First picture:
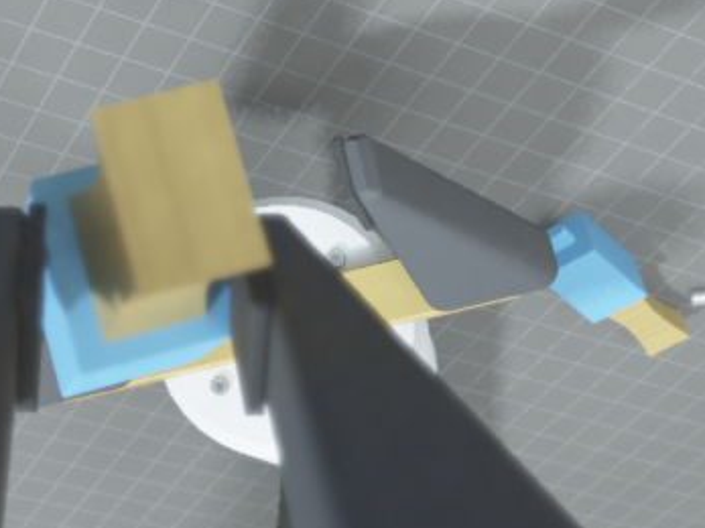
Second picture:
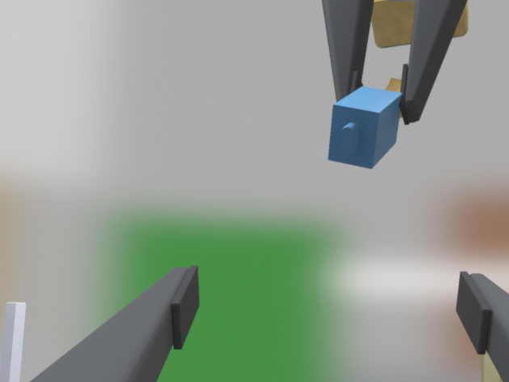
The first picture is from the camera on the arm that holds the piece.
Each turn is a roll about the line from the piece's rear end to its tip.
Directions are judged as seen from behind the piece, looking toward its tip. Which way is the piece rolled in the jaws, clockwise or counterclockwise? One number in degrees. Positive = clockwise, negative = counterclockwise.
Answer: -16
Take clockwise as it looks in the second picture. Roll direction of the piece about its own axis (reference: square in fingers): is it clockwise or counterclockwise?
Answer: clockwise
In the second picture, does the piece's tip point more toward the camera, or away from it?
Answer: toward
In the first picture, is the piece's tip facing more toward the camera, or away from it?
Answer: away
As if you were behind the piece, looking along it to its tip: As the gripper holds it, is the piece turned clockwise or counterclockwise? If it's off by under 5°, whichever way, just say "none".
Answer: counterclockwise
